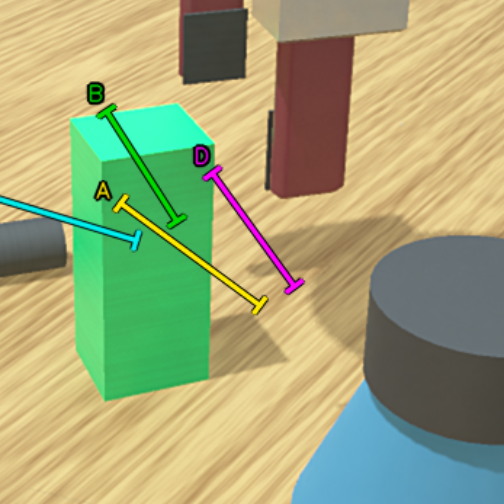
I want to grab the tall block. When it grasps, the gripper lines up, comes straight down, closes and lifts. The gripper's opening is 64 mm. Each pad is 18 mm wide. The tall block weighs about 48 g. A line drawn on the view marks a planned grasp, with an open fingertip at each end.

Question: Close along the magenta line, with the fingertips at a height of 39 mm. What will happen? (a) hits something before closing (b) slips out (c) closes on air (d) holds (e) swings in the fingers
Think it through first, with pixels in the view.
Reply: Open fingertips: [212, 173] and [294, 286]
Way in: clear.
Between the pads: nothing. They close 5 mm to the side of it.
Answer: c
